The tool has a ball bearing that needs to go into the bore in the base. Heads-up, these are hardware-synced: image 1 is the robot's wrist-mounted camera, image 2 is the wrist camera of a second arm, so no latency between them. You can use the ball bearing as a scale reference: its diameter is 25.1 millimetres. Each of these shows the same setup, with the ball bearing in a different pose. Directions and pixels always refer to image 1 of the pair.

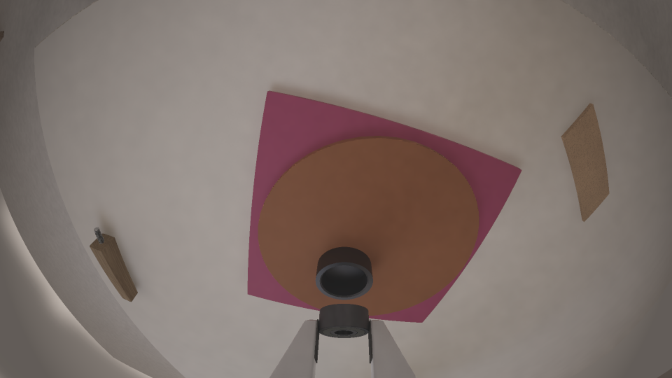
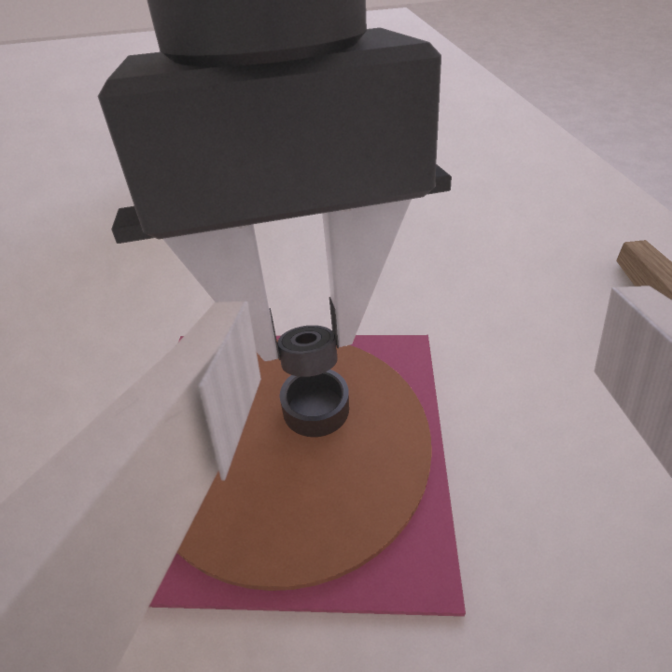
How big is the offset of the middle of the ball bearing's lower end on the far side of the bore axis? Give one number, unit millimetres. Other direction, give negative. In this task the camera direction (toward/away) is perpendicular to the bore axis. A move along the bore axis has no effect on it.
3.7

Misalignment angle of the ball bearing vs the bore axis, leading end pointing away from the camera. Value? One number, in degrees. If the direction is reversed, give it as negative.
-16

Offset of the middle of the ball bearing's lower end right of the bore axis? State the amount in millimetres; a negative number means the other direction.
0.0

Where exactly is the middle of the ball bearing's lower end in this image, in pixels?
(344, 312)

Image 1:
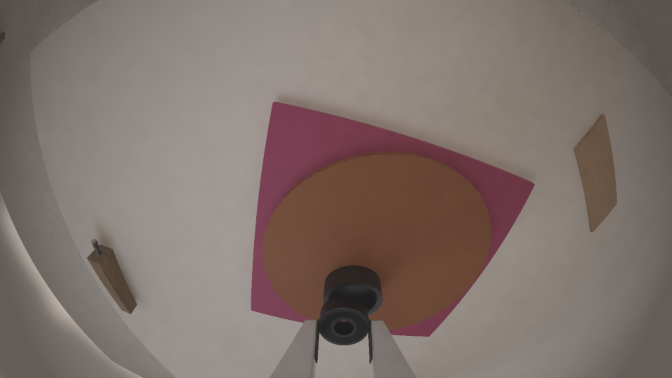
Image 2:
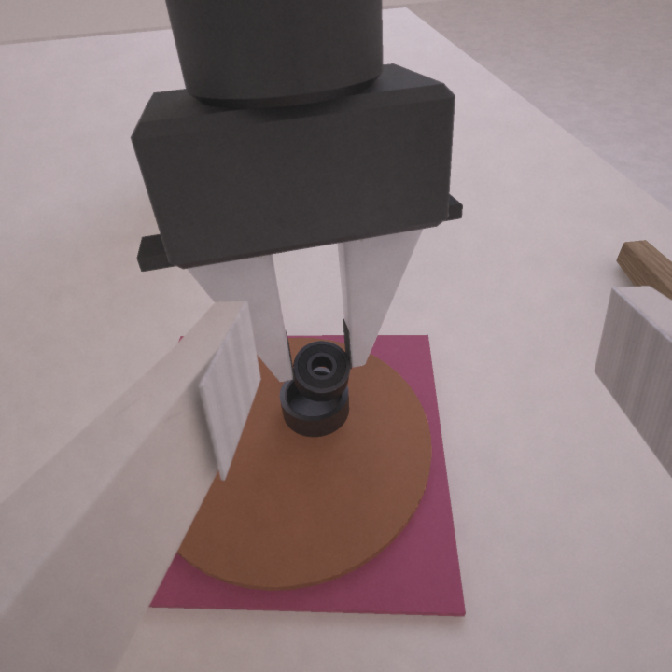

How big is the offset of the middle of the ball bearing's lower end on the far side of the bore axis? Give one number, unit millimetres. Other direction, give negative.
3.4

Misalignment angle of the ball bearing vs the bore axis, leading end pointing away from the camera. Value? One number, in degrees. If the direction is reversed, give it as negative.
18

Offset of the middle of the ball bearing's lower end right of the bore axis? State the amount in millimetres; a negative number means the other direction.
-4.7

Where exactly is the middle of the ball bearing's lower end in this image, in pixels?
(344, 314)
